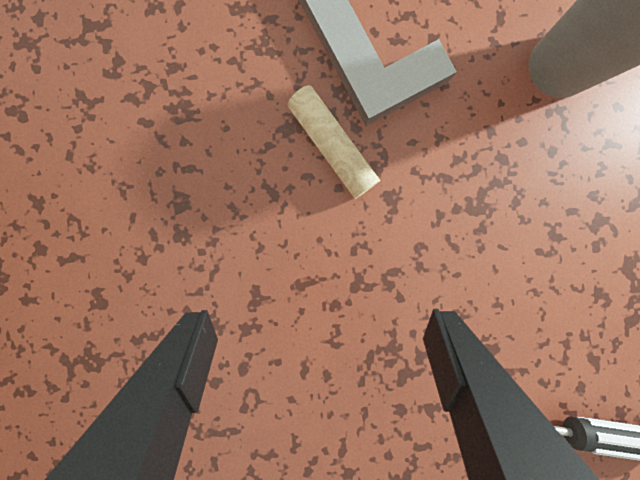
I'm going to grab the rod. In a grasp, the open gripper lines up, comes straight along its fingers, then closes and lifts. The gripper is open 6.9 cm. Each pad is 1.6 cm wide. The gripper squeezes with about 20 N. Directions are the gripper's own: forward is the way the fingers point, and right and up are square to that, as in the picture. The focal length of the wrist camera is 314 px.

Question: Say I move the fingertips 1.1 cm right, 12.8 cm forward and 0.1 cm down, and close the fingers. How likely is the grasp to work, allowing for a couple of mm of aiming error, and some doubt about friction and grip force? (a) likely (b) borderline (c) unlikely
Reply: b
